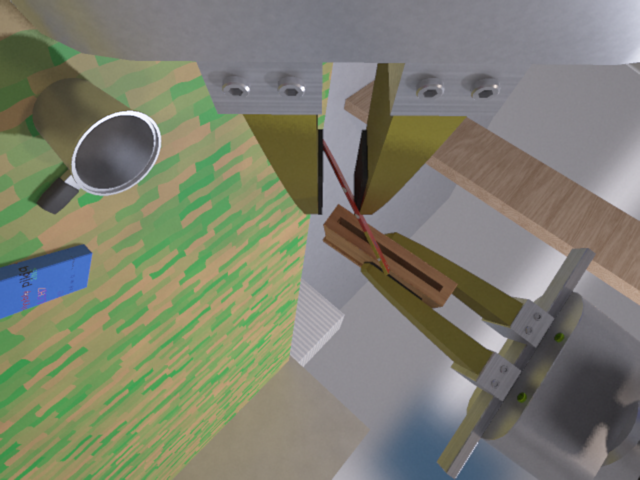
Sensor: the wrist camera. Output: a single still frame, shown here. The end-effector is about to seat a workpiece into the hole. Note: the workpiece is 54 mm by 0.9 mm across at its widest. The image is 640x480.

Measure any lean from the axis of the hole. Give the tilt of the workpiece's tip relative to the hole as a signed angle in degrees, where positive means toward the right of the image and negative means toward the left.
+6.0°
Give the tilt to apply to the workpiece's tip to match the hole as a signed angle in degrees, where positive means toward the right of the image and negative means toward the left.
-6.0°
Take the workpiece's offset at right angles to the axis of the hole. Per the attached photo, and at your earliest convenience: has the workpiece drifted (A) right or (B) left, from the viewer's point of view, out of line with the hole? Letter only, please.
B
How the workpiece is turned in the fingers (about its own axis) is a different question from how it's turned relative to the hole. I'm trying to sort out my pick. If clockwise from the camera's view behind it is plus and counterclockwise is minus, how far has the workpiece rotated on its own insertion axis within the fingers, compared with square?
-26.6°
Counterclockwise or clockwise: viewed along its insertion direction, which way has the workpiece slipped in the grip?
It has slipped counterclockwise in the grip.
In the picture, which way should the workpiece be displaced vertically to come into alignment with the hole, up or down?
Down
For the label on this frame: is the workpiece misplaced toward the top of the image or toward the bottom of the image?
Top
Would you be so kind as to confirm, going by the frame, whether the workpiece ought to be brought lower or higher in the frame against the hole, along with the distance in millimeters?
Lower, 17.1 mm
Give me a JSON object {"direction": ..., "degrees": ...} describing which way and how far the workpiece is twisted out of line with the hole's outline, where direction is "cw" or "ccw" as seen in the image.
{"direction": "cw", "degrees": 29.3}
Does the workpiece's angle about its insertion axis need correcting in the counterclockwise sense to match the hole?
Yes.
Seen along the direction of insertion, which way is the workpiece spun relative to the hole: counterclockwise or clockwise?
It's spun clockwise.
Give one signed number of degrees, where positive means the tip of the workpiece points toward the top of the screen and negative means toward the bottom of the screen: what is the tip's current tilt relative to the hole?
8.0
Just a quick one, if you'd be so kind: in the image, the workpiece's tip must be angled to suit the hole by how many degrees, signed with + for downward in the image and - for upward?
+8.0°
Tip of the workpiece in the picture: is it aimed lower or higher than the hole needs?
higher
